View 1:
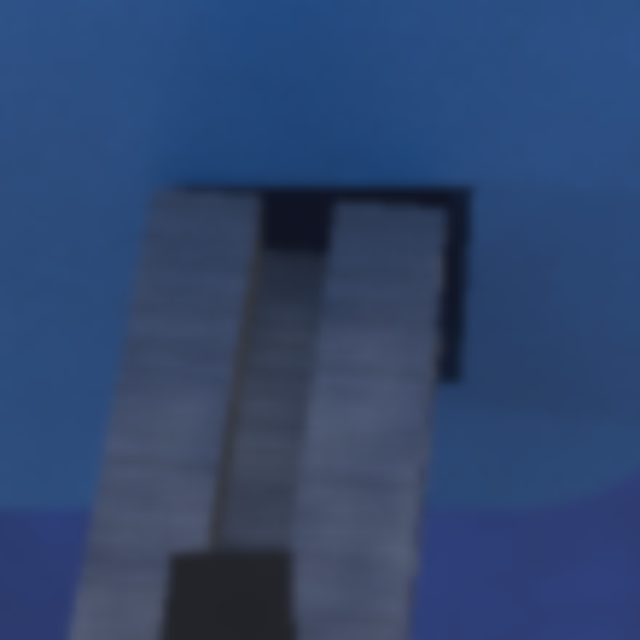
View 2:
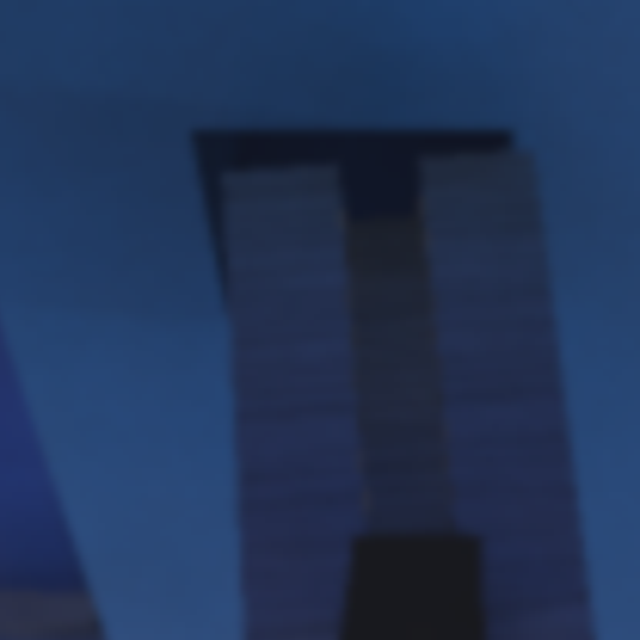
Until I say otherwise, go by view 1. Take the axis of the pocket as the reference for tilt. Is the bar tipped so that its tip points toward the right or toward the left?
Its tip points toward the right.
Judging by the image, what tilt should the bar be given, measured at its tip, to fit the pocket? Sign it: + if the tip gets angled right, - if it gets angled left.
-6°
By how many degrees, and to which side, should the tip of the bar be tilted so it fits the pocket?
6° to the left
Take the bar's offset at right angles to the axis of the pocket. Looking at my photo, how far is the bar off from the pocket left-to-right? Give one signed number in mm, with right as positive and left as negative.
-1 mm
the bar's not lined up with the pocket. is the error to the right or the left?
to the left
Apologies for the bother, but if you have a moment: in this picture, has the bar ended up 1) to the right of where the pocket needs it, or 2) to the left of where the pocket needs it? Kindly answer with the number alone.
2
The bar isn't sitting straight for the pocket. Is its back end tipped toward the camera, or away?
Away
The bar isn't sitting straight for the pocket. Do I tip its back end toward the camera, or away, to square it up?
Toward
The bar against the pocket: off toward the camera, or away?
toward the camera
